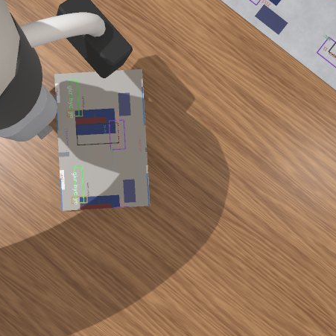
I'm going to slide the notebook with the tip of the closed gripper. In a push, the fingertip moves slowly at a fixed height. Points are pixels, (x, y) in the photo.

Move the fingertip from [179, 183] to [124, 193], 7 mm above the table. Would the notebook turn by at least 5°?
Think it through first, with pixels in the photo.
In the photo, it goes mostly left.
The center of mass is at [102, 140].
The push's line passes below the center of mass.
Pushing left, below the center of mass, turns it clockwise.
Answer: Yes
